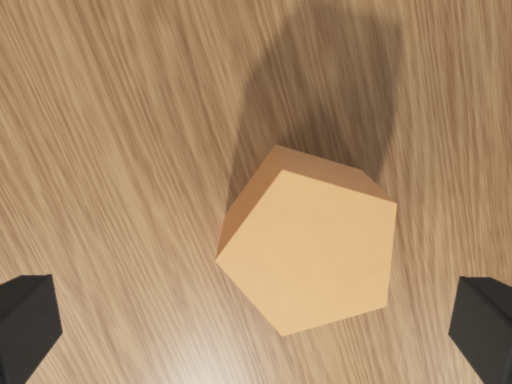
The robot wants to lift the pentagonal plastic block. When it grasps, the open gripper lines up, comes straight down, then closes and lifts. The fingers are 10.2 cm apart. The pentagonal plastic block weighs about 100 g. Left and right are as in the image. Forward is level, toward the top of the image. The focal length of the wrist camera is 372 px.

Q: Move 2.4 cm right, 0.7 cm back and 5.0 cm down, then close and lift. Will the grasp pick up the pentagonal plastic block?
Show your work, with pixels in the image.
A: Open fingertips: [186, 244] and [446, 245]
Their height above the table: 2.4 cm
Way in: clear.
The fingers overlap it by 1.8 cm from their tips.
Width at the pads: 6.0 cm
Once gripped, the pads press on it head-on.
Weight: about 100 g
Center of mass: [304, 233], 0.4 cm horizontally from the middle of where it's gripped
The pads can hold that.
Answer: Yes.

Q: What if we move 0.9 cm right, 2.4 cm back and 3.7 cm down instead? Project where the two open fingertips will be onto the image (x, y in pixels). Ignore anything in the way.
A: [144, 298] and [417, 299]

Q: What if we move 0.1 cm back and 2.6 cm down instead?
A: [99, 257] and [412, 258]

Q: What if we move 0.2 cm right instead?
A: [67, 303] and [462, 305]
